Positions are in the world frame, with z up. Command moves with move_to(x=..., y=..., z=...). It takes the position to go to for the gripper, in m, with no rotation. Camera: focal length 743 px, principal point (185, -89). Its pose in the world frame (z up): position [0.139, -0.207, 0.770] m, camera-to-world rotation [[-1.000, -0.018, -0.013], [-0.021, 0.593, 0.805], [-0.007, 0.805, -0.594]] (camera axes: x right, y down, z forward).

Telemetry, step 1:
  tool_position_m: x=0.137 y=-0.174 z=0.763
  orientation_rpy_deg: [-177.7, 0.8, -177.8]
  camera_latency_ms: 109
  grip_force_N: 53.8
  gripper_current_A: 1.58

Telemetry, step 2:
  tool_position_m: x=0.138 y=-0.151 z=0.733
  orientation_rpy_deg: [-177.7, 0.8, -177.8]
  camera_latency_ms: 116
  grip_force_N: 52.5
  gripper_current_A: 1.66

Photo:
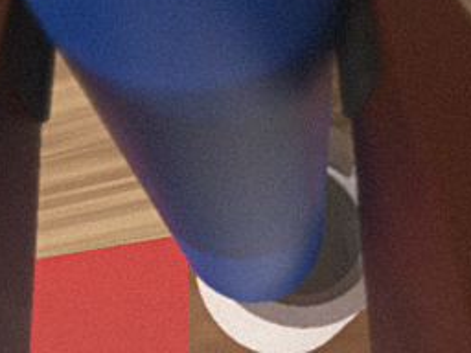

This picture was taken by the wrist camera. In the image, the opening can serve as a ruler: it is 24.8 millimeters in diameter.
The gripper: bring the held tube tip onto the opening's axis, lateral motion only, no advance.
move_to(x=0.130, y=-0.151, z=0.731)
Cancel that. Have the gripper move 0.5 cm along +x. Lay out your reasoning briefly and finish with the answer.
Now at x=0.138 y=-0.151 z=0.733
Move by x=0.005 y=0.000 z=0.000
x: 0.138 + 0.005 = 0.143
y: -0.151 + 0.000 = -0.151
z: 0.733 + 0.000 = 0.733
Final answer: move_to(x=0.143, y=-0.151, z=0.733)
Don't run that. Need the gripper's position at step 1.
x=0.137 y=-0.174 z=0.763
